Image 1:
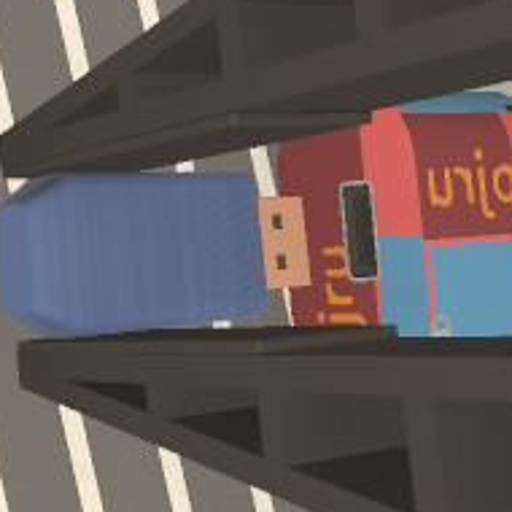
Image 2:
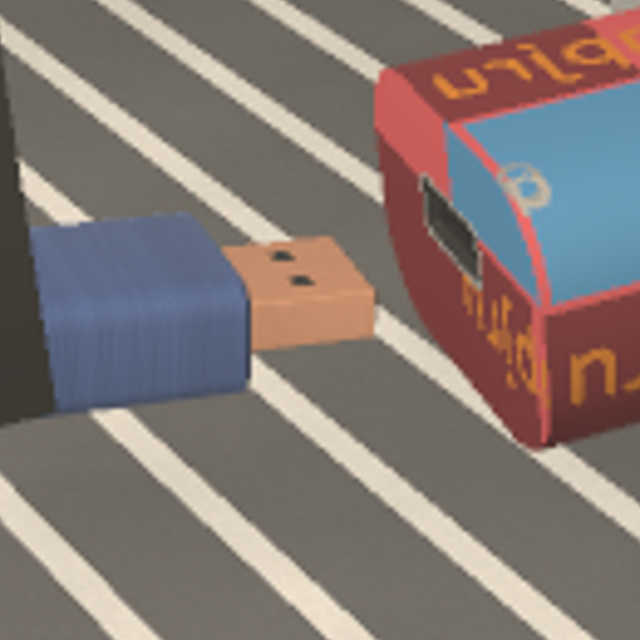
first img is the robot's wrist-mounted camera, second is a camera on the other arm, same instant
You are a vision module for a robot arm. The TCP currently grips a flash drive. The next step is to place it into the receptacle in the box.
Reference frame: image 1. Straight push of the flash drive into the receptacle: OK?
No. Tilt the flash drive's tail end 9° further from the camera, pivoting on its tip. Shift the flash drive 0.9 mm toward the top of the picture and 2.4 mm nearer to the camera. Then guide it straight in.
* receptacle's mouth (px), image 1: (359,230)
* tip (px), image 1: (294,241)
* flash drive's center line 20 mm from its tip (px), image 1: (190,248)
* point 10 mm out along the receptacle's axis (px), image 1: (304,234)
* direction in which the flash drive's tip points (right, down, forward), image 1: [0.81, 0.01, 0.58]
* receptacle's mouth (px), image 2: (451,230)
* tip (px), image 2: (353,285)
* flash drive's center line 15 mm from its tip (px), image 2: (186,304)
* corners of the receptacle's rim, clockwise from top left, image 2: (422,175), (475,234), (480,286), (428,226)
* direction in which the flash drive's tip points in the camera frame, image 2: [0.91, -0.16, 0.38]
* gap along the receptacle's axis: 9.7 mm
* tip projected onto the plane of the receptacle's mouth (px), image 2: (457,258)
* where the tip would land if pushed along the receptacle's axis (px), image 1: (347,238)
